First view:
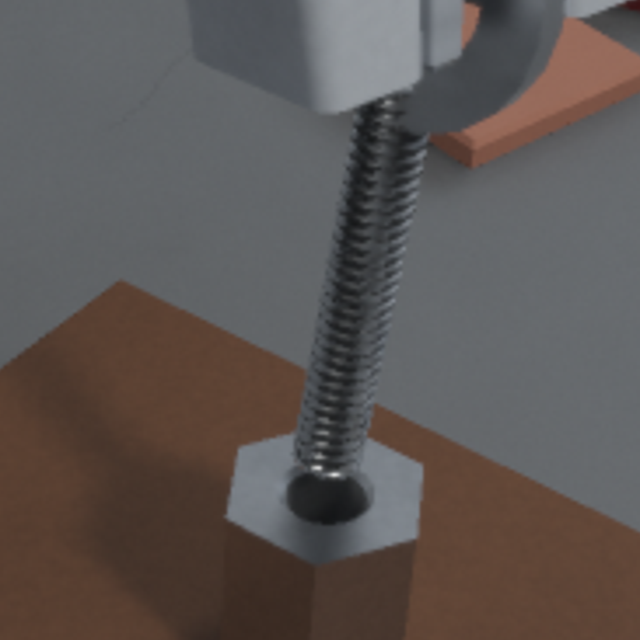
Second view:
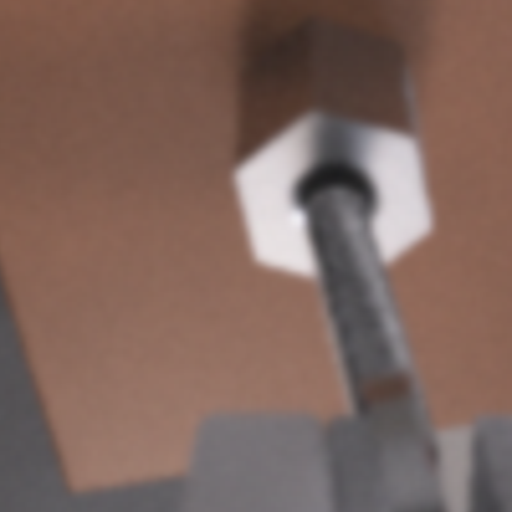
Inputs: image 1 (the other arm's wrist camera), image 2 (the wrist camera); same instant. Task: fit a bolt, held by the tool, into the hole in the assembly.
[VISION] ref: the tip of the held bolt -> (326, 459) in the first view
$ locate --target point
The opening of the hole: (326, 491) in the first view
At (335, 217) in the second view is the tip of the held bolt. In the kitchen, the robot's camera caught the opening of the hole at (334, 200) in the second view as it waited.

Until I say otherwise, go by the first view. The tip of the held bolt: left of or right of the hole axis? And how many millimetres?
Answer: 0 mm
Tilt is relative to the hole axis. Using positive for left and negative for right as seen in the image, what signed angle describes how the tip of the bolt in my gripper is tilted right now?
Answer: 5°
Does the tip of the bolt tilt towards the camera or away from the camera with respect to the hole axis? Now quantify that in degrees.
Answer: Towards, 4 degrees
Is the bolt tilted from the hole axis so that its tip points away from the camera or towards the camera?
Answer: Towards
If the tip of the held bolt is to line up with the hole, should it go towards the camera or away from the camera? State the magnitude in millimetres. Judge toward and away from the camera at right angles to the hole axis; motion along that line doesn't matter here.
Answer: 0 mm
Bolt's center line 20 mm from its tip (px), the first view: (387, 144)
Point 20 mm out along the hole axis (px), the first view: (350, 196)
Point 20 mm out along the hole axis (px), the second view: (342, 390)
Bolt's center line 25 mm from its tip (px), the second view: (405, 470)
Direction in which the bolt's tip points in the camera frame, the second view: [-0.07, -0.38, 0.92]
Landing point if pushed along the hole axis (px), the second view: (334, 198)
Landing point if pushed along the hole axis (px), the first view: (324, 489)
